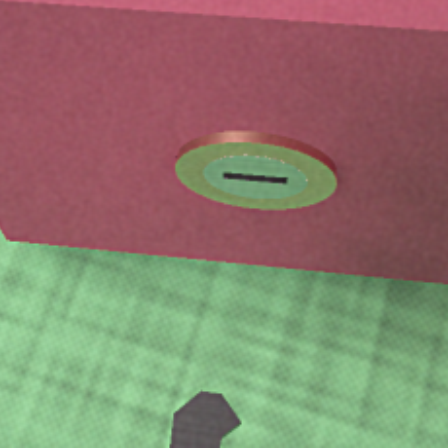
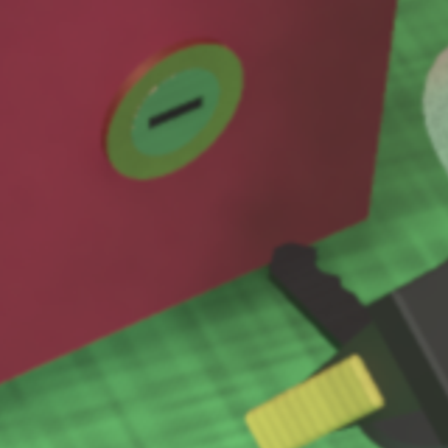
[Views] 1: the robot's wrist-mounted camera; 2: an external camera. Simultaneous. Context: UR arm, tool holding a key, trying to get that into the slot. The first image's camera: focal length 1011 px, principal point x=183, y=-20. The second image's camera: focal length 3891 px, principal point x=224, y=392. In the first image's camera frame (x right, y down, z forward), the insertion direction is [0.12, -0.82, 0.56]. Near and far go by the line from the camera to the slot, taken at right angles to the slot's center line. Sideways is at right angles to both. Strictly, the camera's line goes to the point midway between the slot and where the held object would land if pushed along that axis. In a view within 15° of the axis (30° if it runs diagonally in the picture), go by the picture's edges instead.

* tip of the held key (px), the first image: x=211, y=393
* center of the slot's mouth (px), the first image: x=255, y=177
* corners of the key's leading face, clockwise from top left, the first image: x=200, y=390, x=221, y=393, x=221, y=396, x=200, y=394
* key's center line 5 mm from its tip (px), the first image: x=206, y=436
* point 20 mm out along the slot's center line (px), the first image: x=242, y=320
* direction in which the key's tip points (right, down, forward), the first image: [0.12, -0.82, 0.56]
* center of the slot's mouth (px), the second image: x=175, y=112
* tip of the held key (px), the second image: x=281, y=249
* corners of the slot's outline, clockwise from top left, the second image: x=148, y=117, x=203, y=94, x=202, y=106, x=147, y=129
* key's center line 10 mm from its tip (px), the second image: x=325, y=295
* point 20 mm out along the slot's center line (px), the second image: x=259, y=198
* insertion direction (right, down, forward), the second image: [-0.58, -0.62, 0.53]
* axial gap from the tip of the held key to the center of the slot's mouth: 29.3 mm
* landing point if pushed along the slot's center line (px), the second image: x=156, y=121
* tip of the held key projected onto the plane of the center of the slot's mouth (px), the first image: x=233, y=176

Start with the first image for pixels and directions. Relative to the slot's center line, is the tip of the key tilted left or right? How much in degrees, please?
0°

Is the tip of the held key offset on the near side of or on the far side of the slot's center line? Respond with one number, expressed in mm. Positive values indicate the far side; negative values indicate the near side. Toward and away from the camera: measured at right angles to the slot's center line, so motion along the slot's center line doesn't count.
0.5
